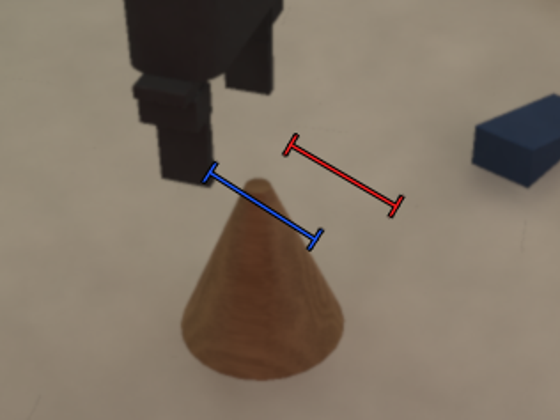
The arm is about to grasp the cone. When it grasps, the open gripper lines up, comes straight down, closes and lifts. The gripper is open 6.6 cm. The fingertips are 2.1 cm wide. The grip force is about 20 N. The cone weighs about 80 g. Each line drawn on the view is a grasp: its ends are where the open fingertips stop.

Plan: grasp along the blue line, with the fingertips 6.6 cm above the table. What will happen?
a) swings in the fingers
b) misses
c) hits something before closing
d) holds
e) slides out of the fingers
d
